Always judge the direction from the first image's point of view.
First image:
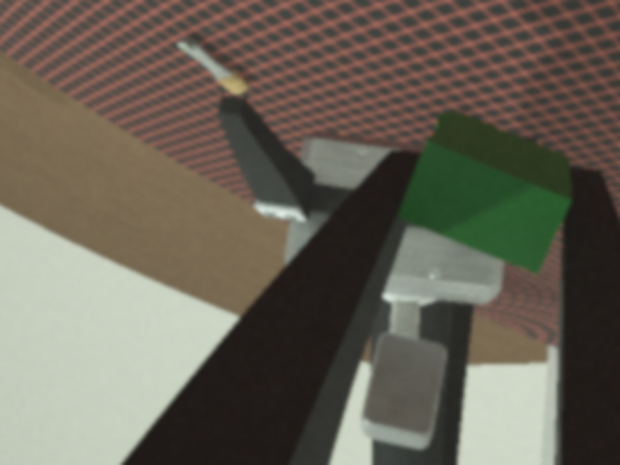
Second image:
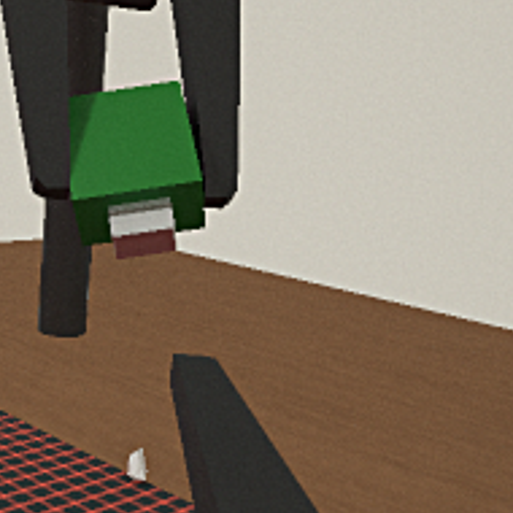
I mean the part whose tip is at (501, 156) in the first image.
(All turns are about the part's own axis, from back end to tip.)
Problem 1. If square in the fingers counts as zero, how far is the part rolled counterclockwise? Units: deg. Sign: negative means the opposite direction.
-18
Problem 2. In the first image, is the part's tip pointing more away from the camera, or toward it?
Away
